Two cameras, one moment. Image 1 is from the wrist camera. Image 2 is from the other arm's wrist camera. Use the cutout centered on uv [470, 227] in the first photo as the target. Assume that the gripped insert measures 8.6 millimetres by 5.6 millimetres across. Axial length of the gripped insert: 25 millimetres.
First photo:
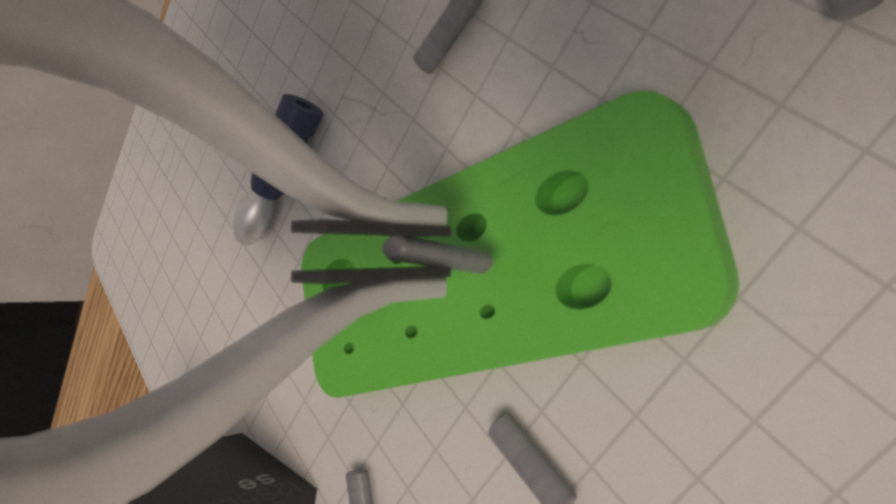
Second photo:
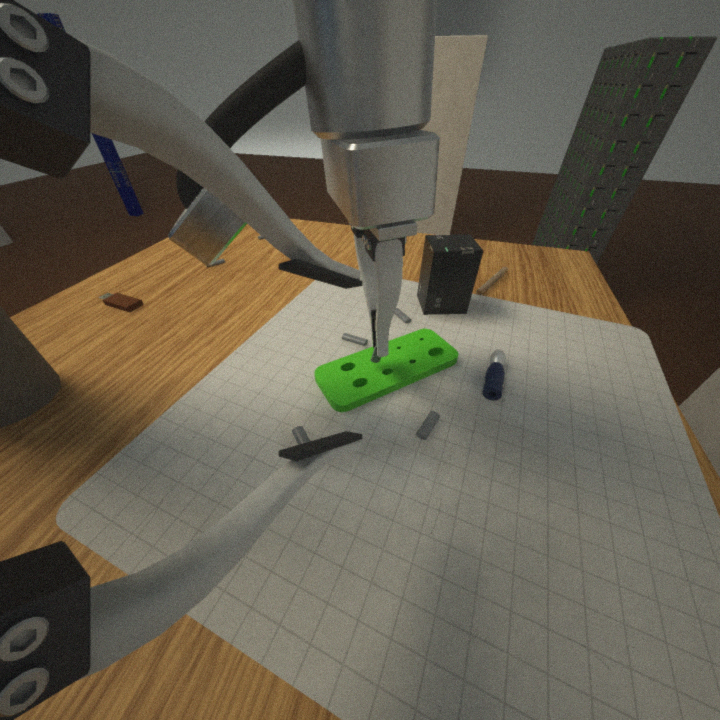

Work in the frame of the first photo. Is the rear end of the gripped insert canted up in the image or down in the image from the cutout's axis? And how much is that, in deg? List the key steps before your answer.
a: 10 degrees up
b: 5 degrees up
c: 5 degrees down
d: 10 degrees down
Tip at (482, 262)
20 mm back along its center line: (412, 250)
If it were straight, that would be at (423, 259)
The difference has a component of 8.0 px up in the image
At about 4.75 px/mm, that's 8.0 / 4.75 = 1.7 mm
Its rear end leans asin(1.7 / 20) = 5° that way, so its tip points down in the image
Final answer: b
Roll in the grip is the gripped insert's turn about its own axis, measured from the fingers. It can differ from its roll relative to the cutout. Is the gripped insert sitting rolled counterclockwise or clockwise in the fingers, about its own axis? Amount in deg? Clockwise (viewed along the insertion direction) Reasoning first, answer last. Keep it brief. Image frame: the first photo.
Across its tip, its midline runs from (481, 271) to (482, 252)
Square in the fingers, that would run from (481, 271) to (483, 252)
So it's rolled about 1° counterclockwise
Final answer: 1 degree counterclockwise
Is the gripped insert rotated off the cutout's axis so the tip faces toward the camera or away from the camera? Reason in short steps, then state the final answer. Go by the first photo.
Tip at (482, 262)
20 mm back along its center line: (412, 250)
If it were straight, that would be at (423, 259)
The difference has a component of 13.3 px away from the camera
At about 3.46 px/mm, that's 13.3 / 3.46 = 3.8 mm
Its rear end leans asin(3.8 / 20) = 11° that way, so its tip points toward the camera
Final answer: toward
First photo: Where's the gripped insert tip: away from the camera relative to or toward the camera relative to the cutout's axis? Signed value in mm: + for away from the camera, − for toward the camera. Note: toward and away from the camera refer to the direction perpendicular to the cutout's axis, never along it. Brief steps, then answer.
The first photo: tip at (482, 262), cutout at (470, 227)
The second photo: tip at (375, 360), cutout at (387, 371)
Let g be the gap along the axis, d the offset away from the first photo's camera, and s the offset downward in the first photo
s ≈ 8.1 mm
In the first photo it looks -3.5 mm out along the axis: 0.62 g + 0.78 d - 0.03 s = -3.5
In the second photo it looks -11.1 mm across the axis (right is positive): 0.96 d - 0.29 s = -11.1
Solving: g = 6.2 mm, d = -9.1 mm
Final answer: -9.1
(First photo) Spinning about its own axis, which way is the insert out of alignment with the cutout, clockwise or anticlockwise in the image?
It's out clockwise.
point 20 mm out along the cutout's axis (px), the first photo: (415, 221)
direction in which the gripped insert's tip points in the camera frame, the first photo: [0.78, 0.14, 0.62]
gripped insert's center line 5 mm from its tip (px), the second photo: (376, 356)
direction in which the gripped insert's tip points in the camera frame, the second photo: [-0.21, 0.69, 0.69]
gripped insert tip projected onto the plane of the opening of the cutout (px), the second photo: (374, 366)
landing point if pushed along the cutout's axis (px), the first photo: (497, 262)
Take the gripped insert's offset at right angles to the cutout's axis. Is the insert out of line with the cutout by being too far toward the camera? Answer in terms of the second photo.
No
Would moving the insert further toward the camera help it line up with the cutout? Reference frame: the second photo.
Yes
